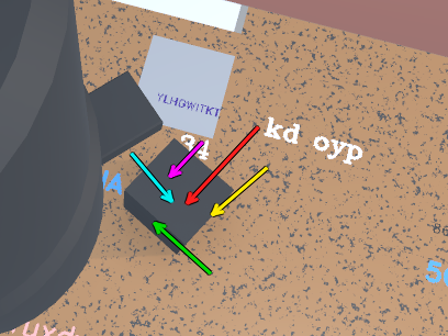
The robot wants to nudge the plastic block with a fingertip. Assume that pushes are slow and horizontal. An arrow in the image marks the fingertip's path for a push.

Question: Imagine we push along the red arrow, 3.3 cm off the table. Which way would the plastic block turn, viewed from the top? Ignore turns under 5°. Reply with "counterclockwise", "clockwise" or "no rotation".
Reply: clockwise
